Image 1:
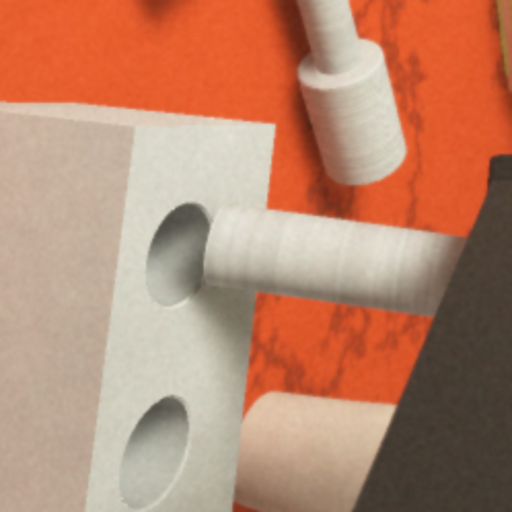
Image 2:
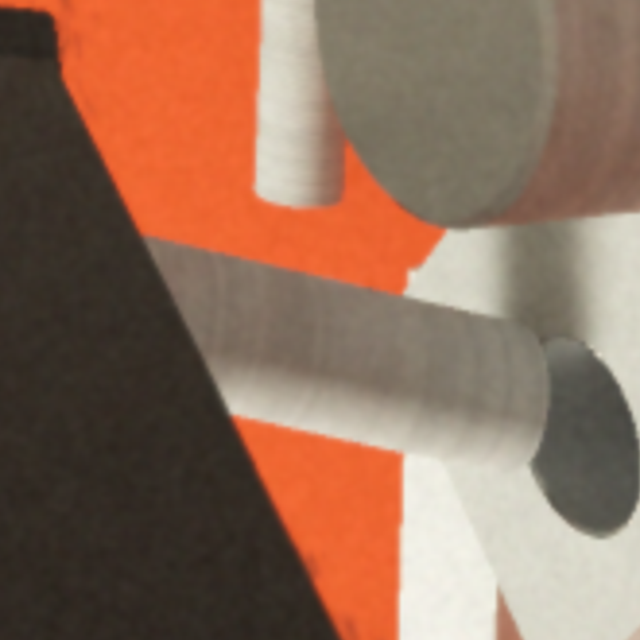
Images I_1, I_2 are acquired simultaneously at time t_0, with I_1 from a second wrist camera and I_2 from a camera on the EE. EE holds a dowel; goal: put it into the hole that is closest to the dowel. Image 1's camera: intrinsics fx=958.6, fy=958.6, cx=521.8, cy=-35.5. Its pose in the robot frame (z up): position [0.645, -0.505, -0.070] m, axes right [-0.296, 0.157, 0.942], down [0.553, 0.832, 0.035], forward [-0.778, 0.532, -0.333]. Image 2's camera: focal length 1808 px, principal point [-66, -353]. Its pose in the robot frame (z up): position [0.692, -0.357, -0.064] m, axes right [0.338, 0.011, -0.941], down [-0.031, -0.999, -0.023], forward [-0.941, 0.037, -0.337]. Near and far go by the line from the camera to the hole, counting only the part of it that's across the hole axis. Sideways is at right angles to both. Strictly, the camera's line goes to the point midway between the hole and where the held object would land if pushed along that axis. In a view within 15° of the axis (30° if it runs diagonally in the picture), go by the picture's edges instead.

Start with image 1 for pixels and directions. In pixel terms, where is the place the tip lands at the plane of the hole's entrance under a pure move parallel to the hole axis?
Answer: [201, 241]
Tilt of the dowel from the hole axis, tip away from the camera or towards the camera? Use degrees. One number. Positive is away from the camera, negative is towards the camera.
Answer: -18.5
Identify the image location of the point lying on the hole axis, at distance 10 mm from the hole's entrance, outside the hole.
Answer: [243, 265]
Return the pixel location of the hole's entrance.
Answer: [182, 255]
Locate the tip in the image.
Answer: [218, 243]
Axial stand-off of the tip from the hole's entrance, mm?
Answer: 2.9 mm
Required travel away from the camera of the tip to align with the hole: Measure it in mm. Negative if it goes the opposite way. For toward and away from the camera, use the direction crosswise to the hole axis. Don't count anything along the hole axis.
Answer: -3.6
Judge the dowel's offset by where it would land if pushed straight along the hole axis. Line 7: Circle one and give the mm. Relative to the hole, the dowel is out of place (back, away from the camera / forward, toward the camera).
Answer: Back, away from the camera, 3.6 mm
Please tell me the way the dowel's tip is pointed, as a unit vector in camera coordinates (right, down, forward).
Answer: [-0.99, -0.13, 0.03]
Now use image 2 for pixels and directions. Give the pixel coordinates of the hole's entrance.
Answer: [575, 433]
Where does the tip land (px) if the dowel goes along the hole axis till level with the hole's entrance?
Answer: [541, 393]
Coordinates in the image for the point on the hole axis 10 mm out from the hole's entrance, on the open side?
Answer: [463, 450]
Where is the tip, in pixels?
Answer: [510, 398]
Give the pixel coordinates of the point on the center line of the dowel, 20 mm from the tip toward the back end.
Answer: [266, 341]
